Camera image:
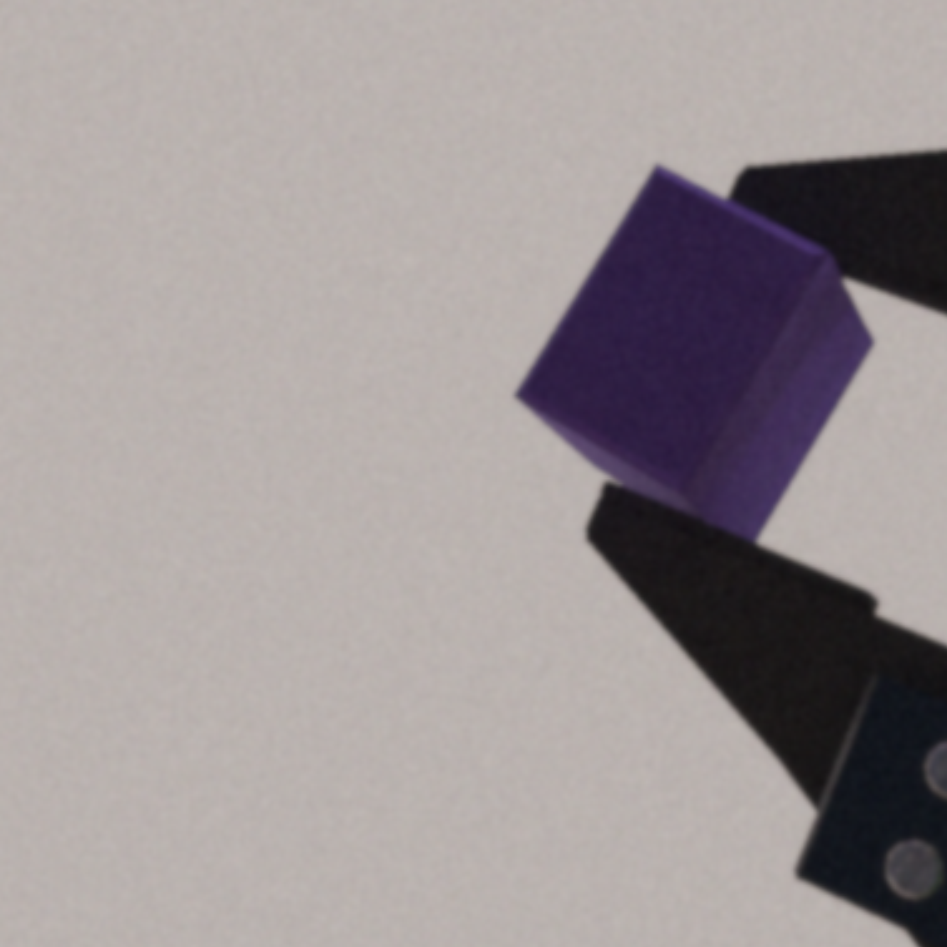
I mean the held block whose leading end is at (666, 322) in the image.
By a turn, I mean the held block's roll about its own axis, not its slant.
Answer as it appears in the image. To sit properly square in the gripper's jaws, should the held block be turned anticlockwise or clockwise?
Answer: anticlockwise
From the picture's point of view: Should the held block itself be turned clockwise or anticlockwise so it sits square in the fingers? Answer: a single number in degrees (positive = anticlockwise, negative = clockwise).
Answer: 8
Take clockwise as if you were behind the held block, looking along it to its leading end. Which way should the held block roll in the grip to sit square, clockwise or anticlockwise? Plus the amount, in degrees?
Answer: 8 degrees clockwise
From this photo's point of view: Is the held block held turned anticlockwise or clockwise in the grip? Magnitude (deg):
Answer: 8 degrees clockwise
